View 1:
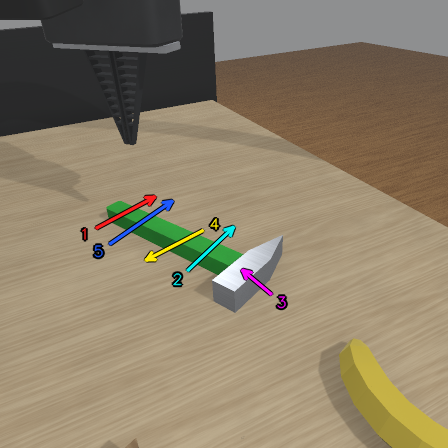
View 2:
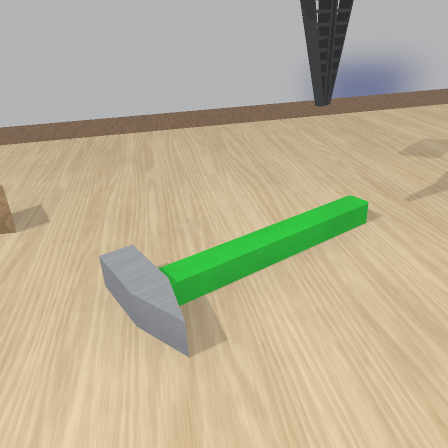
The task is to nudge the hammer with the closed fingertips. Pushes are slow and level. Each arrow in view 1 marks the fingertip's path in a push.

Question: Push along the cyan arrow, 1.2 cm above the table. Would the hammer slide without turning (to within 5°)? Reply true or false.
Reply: false

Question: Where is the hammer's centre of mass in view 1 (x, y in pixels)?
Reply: (238, 268)
